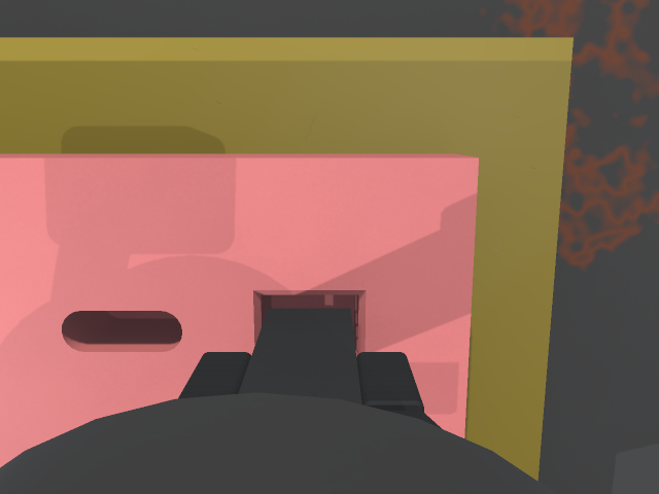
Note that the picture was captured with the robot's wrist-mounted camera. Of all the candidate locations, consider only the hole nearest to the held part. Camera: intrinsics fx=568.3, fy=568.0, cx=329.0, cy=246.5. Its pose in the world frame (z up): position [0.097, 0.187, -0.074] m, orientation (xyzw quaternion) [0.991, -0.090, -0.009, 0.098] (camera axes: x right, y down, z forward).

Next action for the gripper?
It's lined up and straight, so guide it straight in.

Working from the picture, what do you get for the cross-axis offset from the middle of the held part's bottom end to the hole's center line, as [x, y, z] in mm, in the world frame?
[0.2, 0.9, 0.0]

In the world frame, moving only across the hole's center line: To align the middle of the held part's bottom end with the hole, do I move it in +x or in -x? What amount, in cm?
0.0 cm
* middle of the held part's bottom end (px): (309, 335)
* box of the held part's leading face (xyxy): [268, 308, 350, 361]
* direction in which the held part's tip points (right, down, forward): [0.00, -0.20, 0.98]

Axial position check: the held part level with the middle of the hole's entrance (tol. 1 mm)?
yes
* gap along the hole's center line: 0.0 cm
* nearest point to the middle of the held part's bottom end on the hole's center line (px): (309, 331)
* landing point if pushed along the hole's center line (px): (309, 335)
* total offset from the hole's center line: 0.1 cm
